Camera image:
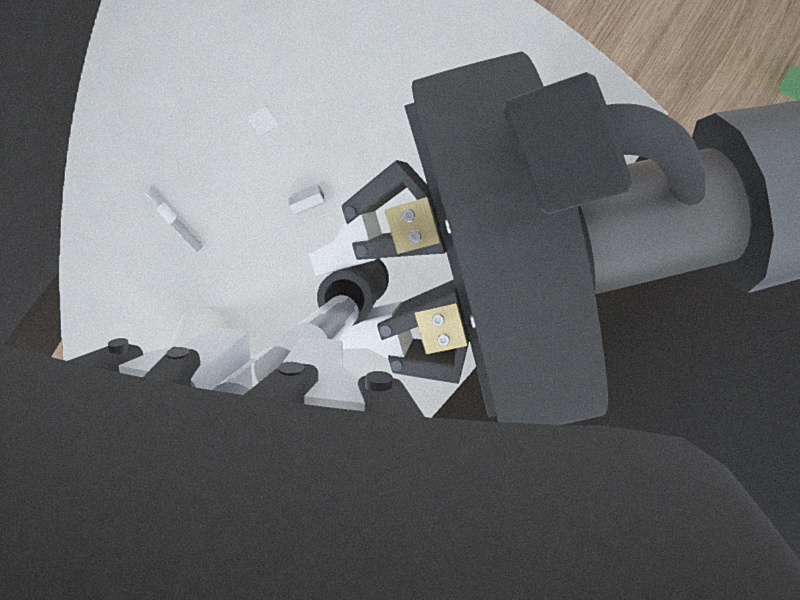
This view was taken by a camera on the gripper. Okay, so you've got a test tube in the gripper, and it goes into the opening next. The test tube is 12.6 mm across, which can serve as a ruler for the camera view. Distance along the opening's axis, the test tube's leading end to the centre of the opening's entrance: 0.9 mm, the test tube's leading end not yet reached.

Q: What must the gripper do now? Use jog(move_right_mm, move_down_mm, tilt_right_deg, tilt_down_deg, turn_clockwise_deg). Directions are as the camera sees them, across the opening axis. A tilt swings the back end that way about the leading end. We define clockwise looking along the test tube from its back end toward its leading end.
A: jog(0.5, -4.4, 0, 3, 0)
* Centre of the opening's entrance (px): (344, 299)
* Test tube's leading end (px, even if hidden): (342, 311)
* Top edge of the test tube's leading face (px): (342, 296)
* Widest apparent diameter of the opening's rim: 41 px
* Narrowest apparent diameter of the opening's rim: 39 px
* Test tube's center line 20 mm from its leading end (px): (330, 322)
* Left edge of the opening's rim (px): (324, 299)
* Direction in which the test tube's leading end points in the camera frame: [0.09, -0.19, 0.98]
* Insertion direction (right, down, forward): [0.08, -0.24, 0.97]
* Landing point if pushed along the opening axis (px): (343, 310)
